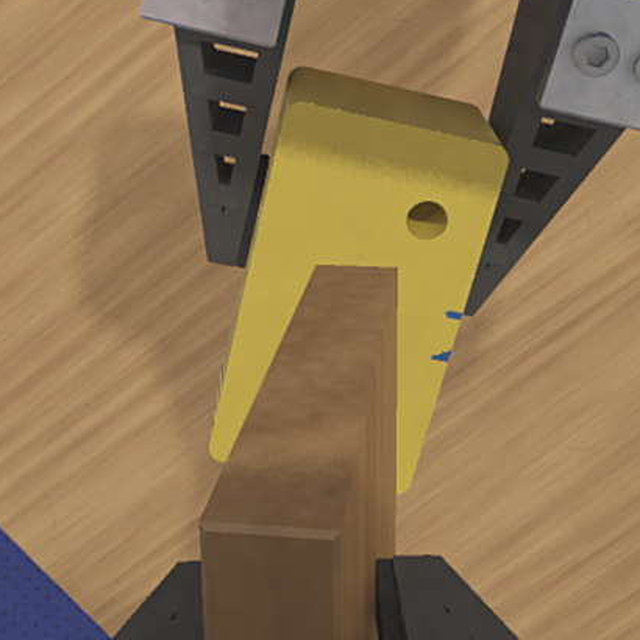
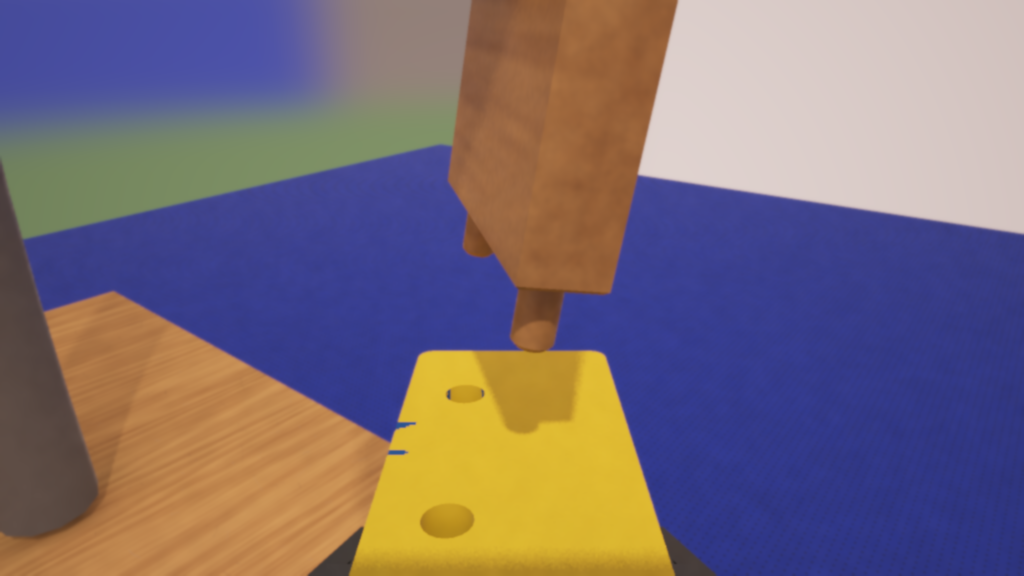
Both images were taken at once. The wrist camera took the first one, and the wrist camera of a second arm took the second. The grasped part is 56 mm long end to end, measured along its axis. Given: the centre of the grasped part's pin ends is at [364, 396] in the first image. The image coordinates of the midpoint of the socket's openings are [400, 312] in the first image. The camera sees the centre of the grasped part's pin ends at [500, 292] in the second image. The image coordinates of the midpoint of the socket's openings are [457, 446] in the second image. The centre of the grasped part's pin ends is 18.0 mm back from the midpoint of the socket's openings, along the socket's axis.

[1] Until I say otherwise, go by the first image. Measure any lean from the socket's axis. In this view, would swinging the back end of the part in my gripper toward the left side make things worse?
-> Yes
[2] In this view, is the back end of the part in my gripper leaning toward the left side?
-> Yes
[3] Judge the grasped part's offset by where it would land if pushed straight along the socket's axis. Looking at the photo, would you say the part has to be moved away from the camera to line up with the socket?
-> No
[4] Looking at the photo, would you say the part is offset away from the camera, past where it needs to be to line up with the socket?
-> Yes
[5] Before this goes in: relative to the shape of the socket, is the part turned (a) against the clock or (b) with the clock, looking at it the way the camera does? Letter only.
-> a
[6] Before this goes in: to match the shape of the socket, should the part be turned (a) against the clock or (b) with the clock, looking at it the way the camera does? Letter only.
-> b
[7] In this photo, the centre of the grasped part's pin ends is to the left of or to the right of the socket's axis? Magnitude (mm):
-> left, 5.8 mm
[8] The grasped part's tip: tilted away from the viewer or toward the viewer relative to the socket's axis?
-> away
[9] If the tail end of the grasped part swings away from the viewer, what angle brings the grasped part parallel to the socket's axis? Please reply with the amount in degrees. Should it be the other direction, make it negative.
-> 5.3
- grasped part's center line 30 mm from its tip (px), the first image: [329, 548]
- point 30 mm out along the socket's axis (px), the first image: [425, 438]
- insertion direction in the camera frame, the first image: [-0.01, -0.32, 0.95]
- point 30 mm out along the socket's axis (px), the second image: [450, 191]
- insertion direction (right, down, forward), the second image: [0.00, 0.95, 0.32]
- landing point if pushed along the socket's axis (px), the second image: [501, 432]
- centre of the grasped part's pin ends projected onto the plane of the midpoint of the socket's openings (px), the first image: [357, 326]
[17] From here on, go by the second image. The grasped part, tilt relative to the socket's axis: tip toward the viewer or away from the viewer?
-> away
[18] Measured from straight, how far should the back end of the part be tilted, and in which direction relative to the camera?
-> 2.5°, away from the camera
